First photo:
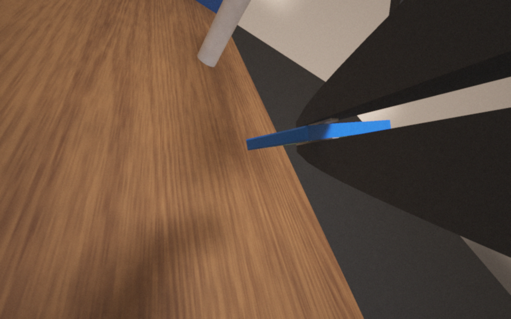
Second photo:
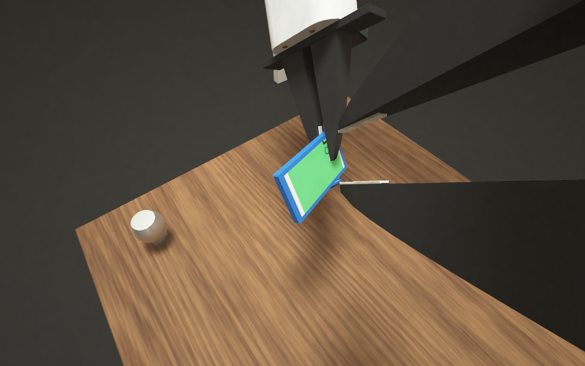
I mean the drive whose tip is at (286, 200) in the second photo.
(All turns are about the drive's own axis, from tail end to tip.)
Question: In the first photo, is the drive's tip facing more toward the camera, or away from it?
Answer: Away
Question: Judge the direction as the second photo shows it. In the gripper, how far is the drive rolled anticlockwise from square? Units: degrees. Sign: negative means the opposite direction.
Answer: -2
